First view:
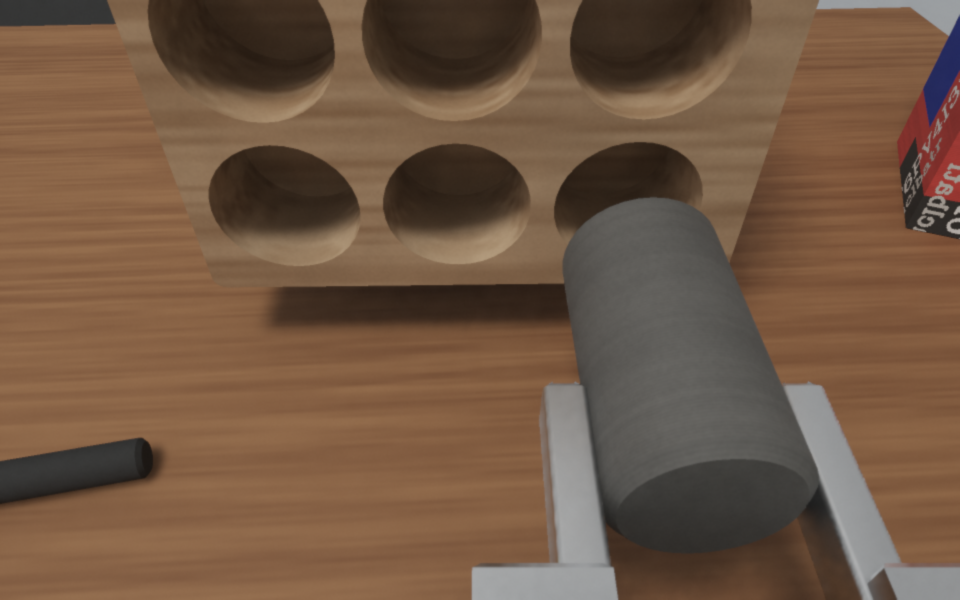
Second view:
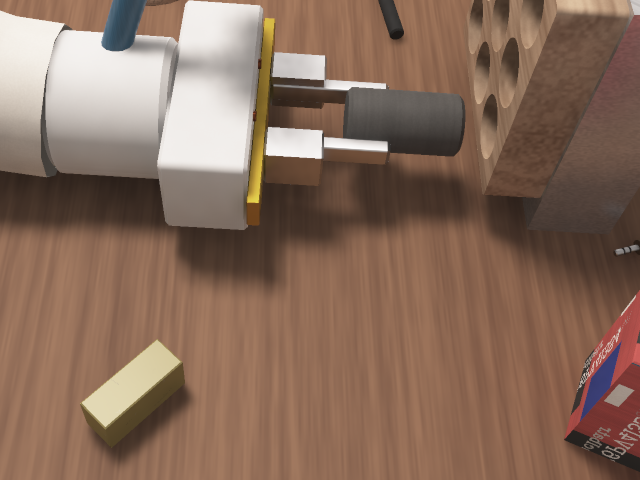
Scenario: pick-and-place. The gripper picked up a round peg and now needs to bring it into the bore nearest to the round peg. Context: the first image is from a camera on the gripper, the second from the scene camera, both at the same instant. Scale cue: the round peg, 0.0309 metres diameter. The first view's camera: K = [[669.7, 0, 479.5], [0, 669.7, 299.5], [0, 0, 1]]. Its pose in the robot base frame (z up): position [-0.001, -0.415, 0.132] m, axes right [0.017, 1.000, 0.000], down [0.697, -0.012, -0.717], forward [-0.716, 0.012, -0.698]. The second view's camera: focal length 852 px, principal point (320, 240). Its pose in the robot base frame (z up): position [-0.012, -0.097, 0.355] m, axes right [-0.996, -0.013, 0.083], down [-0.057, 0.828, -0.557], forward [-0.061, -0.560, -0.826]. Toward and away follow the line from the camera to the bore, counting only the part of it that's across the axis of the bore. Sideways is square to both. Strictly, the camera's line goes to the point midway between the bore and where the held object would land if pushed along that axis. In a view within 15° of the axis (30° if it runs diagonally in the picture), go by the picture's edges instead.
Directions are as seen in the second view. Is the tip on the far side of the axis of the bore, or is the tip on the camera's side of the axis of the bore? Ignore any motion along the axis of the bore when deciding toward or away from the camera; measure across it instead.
Far side
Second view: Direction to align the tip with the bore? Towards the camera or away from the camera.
Towards
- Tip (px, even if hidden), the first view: (637, 254)
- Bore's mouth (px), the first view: (627, 206)
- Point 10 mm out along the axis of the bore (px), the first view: (636, 235)
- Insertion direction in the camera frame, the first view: [-0.02, -0.70, 0.72]
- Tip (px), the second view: (459, 125)
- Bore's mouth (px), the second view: (488, 126)
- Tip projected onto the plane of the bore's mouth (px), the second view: (488, 127)
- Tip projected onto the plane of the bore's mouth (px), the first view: (624, 210)
